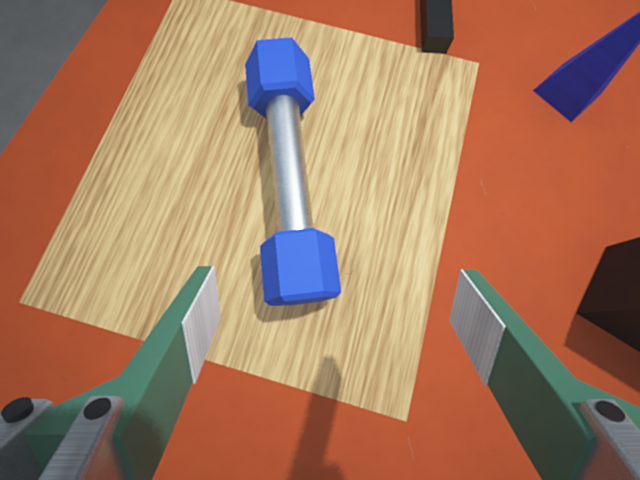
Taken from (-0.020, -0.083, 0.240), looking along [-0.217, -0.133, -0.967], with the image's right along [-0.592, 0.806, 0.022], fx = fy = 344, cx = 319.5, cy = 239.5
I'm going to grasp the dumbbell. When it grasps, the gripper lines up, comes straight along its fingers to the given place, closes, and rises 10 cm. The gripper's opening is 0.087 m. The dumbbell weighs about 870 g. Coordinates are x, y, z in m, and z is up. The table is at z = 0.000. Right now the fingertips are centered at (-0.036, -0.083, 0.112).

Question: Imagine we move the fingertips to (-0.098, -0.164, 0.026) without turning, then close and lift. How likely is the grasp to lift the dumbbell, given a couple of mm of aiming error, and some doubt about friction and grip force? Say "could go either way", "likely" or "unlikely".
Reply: likely

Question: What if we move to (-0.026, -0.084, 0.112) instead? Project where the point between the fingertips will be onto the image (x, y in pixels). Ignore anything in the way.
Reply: (319, 315)

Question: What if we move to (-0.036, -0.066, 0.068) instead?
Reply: (358, 324)

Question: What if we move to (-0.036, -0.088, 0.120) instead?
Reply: (326, 282)

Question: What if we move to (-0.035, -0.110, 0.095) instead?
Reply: (280, 262)
